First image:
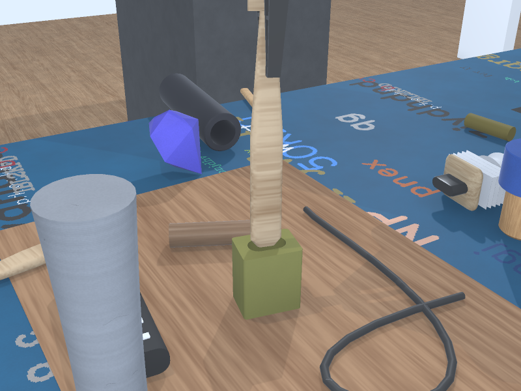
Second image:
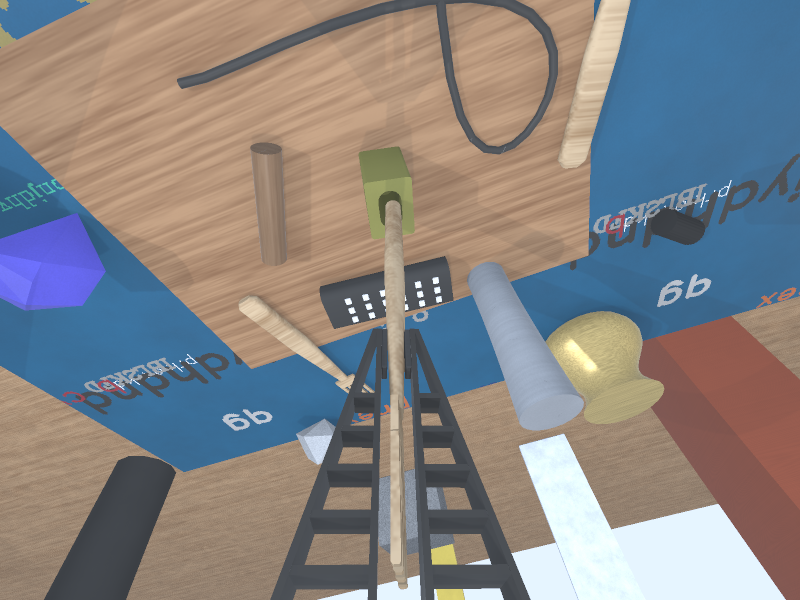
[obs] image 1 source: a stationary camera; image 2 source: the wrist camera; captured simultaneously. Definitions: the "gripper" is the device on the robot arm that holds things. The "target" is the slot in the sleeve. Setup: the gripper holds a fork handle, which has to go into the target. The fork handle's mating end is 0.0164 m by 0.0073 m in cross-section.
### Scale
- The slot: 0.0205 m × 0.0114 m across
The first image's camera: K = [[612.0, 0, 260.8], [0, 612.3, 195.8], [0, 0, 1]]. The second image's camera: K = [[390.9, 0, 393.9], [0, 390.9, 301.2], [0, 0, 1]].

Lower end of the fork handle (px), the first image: (265, 244)
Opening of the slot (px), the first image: (266, 243)
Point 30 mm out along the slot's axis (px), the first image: (267, 192)
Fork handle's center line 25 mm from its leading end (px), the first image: (266, 199)
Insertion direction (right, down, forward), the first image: [0.00, 0.88, 0.47]
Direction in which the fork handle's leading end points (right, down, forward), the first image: [-0.01, 0.94, 0.35]
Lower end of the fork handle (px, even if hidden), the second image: (393, 211)
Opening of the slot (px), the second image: (390, 209)
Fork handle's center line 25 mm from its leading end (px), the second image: (394, 238)
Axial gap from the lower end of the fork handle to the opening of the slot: 0.5 mm
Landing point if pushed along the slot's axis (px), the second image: (393, 211)
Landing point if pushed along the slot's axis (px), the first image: (265, 245)
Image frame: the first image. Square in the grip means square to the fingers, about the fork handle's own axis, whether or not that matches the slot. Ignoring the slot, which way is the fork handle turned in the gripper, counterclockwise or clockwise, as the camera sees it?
It's turned counterclockwise in the gripper.
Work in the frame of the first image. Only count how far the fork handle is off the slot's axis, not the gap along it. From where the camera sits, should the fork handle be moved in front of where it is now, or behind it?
behind
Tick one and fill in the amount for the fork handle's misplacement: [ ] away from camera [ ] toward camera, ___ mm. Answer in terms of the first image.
Toward camera, 1.6 mm
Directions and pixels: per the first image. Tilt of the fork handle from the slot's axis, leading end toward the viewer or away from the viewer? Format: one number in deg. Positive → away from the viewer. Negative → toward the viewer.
-7.4
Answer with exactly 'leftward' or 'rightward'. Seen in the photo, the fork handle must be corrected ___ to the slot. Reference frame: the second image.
leftward
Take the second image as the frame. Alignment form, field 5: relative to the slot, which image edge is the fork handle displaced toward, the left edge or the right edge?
Right edge
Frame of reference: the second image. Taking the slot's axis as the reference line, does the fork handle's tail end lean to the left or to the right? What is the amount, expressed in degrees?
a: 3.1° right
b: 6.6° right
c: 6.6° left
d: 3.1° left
c
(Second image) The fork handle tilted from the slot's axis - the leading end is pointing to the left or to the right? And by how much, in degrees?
Right, 6.6°
